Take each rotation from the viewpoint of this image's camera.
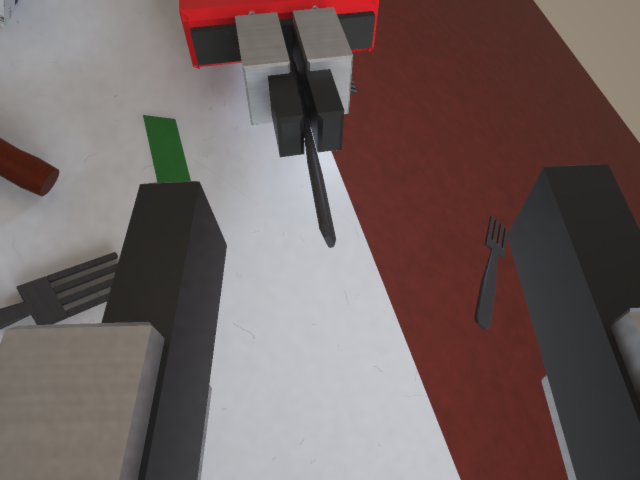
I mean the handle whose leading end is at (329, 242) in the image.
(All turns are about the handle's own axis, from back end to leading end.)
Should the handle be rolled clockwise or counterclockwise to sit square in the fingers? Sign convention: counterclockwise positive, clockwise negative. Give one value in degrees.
-17
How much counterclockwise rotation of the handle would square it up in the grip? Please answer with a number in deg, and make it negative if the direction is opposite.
-17
